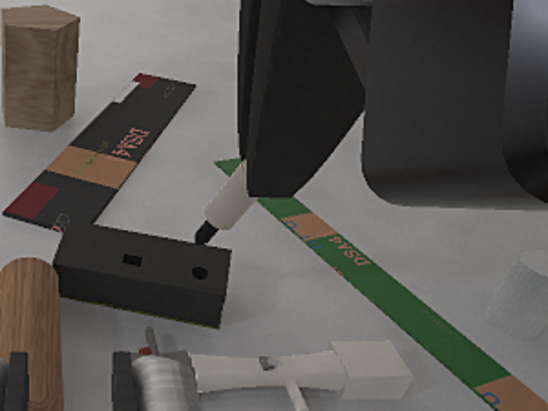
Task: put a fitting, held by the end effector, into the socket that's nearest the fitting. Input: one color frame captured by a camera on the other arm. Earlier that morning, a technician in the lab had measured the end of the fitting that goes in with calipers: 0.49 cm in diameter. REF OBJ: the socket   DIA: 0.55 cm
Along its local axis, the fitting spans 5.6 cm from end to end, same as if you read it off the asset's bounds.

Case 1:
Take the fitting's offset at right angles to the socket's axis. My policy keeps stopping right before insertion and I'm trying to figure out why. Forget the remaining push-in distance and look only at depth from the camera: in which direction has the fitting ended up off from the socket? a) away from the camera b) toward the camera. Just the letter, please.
a
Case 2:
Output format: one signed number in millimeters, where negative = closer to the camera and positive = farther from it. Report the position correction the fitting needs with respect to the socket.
-2.5
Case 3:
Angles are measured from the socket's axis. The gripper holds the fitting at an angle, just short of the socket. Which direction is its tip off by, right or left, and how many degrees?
Left, 20.0 degrees
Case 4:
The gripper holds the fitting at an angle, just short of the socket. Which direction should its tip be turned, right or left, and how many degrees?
Right, 20.0 degrees
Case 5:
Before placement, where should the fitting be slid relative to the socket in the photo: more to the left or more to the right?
It should be slid more to the right.
